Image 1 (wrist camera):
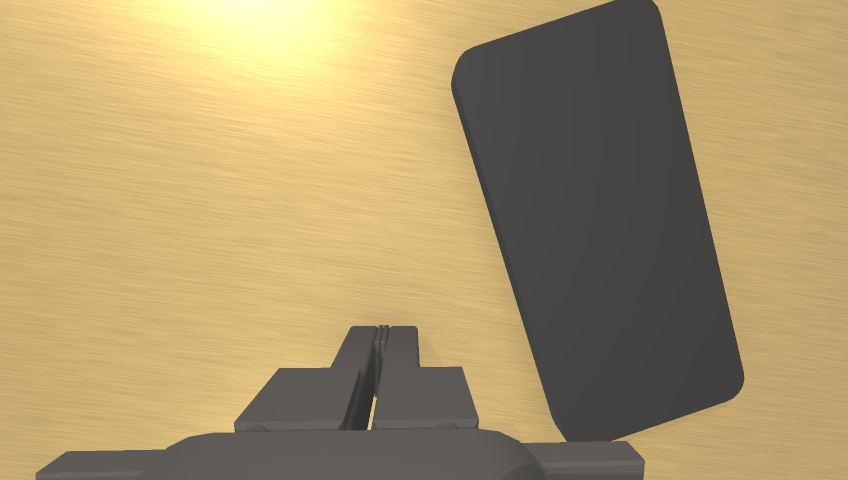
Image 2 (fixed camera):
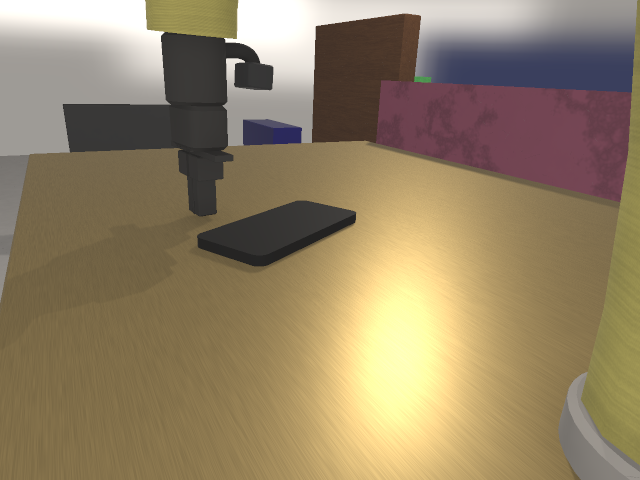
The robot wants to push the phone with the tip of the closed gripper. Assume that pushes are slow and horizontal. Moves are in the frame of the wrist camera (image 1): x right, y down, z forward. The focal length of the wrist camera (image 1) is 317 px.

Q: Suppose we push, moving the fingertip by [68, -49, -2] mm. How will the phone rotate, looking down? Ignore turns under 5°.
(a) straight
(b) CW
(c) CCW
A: b
